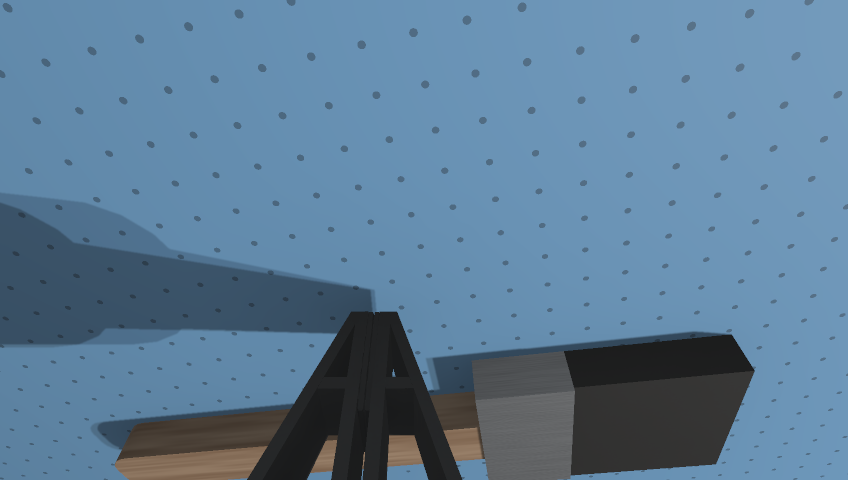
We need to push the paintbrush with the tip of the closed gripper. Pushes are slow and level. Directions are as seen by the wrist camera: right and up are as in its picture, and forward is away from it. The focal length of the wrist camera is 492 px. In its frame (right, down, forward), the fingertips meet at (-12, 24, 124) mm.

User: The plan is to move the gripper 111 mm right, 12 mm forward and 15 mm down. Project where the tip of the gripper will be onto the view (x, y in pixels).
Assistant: (781, 380)

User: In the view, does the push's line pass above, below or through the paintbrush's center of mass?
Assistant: Above it

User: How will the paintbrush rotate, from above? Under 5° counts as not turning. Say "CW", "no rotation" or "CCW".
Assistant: CW

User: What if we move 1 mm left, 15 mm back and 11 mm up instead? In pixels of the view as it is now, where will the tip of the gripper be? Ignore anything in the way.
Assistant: (363, 298)

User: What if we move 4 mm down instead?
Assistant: (376, 349)
